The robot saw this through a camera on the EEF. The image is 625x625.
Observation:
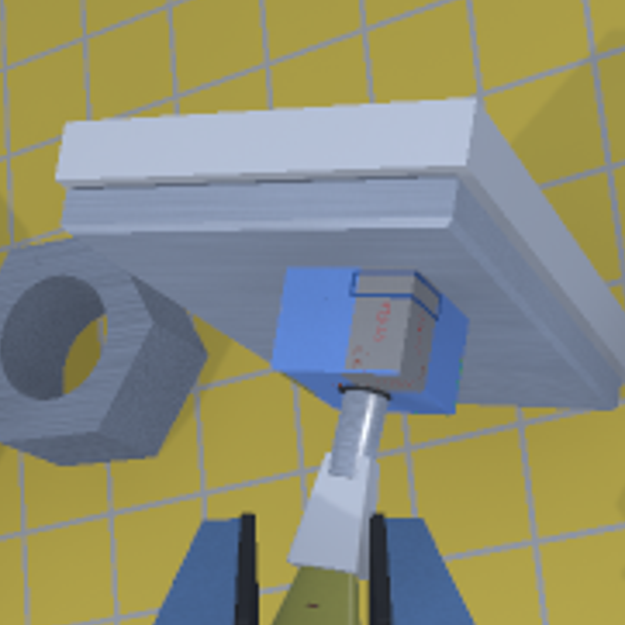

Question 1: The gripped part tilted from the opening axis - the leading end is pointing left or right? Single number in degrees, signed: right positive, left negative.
+3.2
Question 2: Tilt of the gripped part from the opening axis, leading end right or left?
right
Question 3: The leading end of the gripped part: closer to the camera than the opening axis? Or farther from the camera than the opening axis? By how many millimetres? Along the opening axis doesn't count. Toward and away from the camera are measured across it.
closer, 2.1 mm
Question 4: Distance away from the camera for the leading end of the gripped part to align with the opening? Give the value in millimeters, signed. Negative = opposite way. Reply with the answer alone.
+2.1
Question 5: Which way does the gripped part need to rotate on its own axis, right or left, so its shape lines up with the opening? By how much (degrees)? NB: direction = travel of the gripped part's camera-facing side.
Can't tell exactly from this view: somewhere between 10.0° left and 20.0° right. A closer look or another angle would help.
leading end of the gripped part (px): [366, 397]
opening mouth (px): [364, 393]
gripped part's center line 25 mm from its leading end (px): [325, 584]
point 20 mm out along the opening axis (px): [341, 543]
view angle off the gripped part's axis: 75.9°
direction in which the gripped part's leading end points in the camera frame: [0.21, -0.97, 0.11]
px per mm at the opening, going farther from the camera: 1.8
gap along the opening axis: 1.0 mm
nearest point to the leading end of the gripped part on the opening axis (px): [363, 400]
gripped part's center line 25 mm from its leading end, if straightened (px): [336, 586]
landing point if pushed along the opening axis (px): [367, 389]
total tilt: 3.3°
